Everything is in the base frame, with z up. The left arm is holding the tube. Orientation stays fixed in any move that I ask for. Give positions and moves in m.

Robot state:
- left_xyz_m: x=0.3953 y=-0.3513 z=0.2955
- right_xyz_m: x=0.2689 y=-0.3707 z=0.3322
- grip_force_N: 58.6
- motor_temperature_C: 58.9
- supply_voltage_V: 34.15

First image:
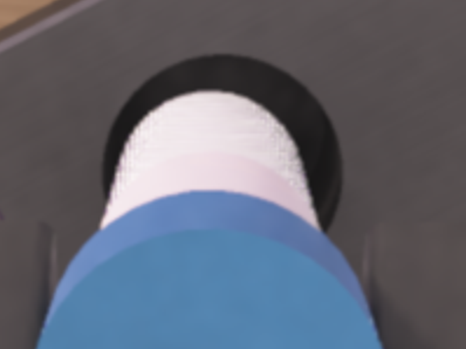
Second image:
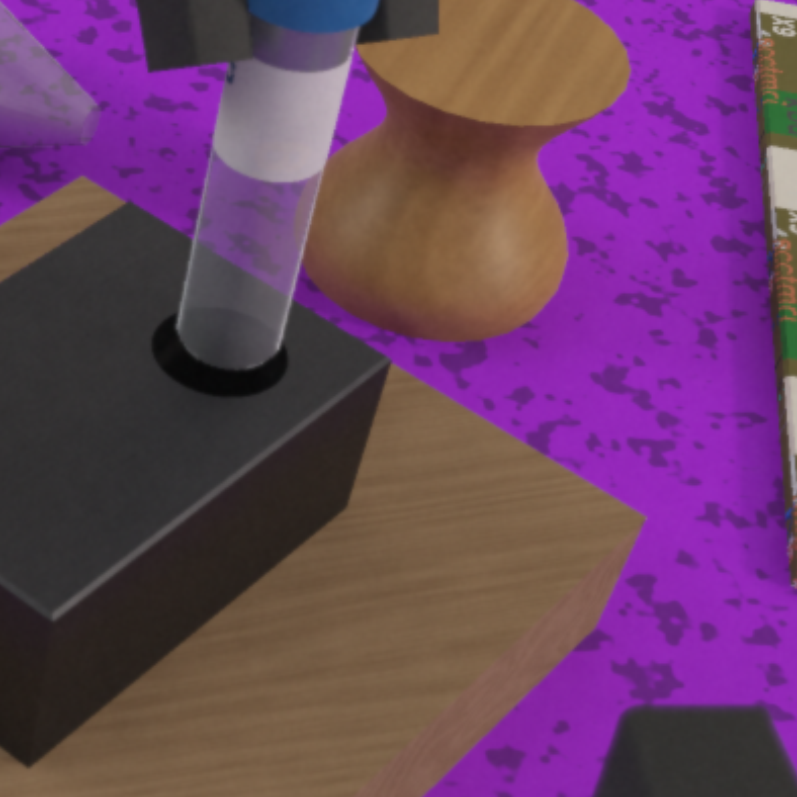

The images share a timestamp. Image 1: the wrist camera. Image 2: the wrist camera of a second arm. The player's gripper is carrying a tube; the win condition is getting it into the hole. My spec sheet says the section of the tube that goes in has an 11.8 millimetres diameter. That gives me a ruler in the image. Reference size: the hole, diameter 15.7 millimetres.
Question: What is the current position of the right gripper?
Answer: x=0.2689 y=-0.3707 z=0.3322
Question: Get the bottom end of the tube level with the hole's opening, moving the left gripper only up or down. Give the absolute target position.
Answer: x=0.3953 y=-0.3513 z=0.2940
